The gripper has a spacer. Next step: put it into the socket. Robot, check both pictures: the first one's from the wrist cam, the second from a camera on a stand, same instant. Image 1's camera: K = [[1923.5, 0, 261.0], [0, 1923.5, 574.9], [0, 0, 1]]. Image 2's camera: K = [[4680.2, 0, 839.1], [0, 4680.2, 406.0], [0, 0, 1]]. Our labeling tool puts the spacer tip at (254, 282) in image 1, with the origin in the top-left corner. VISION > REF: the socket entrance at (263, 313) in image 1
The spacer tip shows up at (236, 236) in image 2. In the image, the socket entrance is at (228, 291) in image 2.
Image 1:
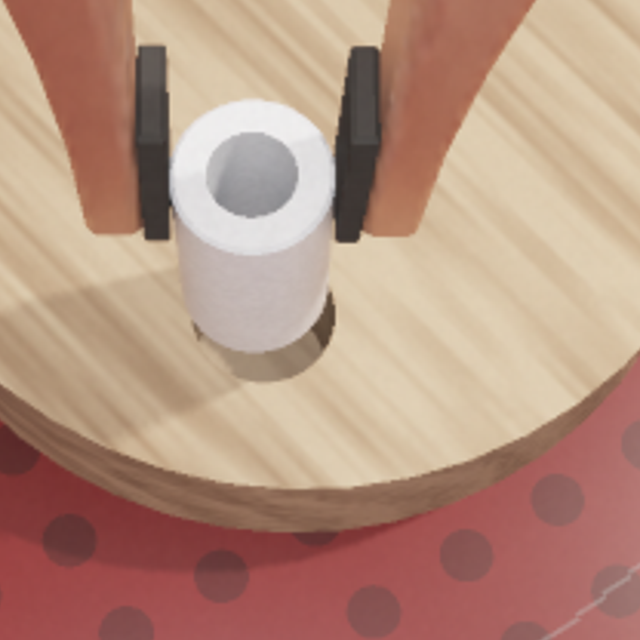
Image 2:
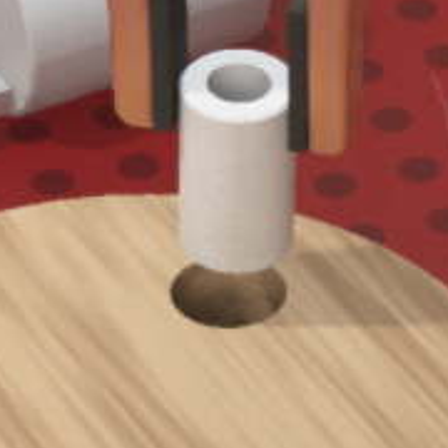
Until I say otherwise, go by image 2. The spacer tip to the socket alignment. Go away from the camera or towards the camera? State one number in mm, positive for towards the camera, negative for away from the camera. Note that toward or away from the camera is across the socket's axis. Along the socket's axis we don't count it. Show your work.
Image 2: leading end at (236, 236), socket at (228, 291)
Image 1: leading end at (254, 282), socket at (263, 313)
Let g be the gap along the axis, d the offset away from image 2's camera, and s the offset to the right in image 2
s ≈ 1.1 mm
In image 2 it looks 7.1 mm out along the axis: 0.78 g + 0.62 d = 7.1
In image 1 it looks 3.0 mm out along the axis: 0.33 g - 0.89 d - 0.32 s = 3.0
Solving: g = 9.3 mm, d = -0.3 mm
=> -0.3
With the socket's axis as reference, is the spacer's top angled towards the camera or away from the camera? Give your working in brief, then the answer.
Leading end at (236, 236)
20 mm back along its center line: (238, 114)
If it were straight, that would be at (234, 110)
The difference has a component of 3.7 px towards the camera
At about 4.72 px/mm, that's 3.7 / 4.72 = 0.8 mm
Its top leans asin(0.8 / 20) = 2° that way, so its leading end points away from the camera
=> Towards
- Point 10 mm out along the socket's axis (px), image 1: (266, 280)
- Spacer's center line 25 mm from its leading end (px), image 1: (252, 174)
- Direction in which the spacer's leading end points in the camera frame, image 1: [0.01, 0.23, 0.97]
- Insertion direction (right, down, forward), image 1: [-0.03, 0.20, 0.98]
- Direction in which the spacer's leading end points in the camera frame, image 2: [-0.10, 0.74, 0.66]
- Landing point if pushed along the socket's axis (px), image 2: (237, 293)
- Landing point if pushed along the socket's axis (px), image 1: (252, 313)
